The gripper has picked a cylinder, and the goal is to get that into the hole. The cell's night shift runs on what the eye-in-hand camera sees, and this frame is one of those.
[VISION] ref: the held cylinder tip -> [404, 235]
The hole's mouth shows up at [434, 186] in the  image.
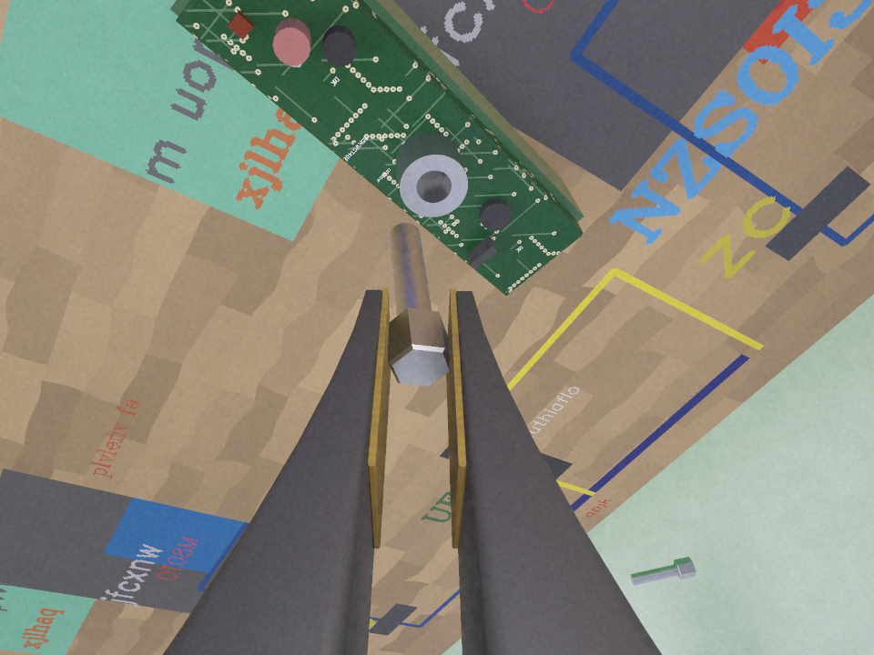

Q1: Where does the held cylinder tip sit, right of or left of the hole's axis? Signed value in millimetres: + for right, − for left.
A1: -8

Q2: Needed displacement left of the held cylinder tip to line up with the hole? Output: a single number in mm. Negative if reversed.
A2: -8

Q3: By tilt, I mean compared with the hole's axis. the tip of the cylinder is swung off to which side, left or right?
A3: right

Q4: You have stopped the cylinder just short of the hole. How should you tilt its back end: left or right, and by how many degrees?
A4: Right, 2°

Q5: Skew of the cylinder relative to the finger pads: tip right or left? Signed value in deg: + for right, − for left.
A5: -6

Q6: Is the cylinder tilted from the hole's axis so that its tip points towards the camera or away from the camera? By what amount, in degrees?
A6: towards, 5 degrees

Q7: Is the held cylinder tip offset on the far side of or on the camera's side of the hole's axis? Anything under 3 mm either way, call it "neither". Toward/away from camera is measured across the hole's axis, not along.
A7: camera's side

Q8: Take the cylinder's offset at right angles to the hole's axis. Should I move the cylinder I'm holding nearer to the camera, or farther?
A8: I should move it farther.
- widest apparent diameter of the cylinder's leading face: 31 px
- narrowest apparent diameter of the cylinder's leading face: 25 px
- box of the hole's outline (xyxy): [416, 170, 451, 202]
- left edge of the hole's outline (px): [416, 190]
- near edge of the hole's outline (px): [431, 170]
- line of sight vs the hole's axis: 28 degrees
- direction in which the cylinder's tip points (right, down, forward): [-0.11, -0.71, 0.70]
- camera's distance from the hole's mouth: 14.2 cm
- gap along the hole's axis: 23 mm
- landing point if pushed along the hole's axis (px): [395, 179]
